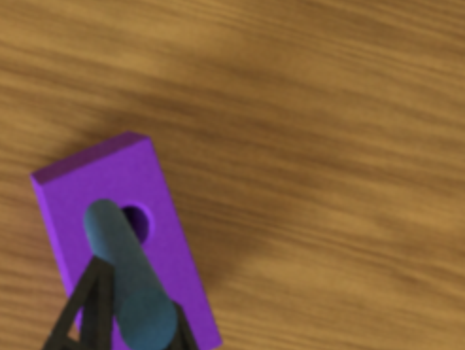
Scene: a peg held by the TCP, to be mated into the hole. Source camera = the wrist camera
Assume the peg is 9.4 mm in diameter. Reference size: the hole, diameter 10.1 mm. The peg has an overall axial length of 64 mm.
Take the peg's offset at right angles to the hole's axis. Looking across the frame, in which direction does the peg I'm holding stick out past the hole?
To the left.
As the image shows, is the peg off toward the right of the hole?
No
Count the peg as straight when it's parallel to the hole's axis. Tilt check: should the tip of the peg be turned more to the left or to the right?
left
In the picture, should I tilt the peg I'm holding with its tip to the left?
Yes
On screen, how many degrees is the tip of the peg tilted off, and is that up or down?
5°, up
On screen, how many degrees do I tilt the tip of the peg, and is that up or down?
5°, down
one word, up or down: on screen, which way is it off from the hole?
up
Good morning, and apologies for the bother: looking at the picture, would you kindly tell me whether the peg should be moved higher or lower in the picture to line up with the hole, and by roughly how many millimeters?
Lower, by 3.9 mm
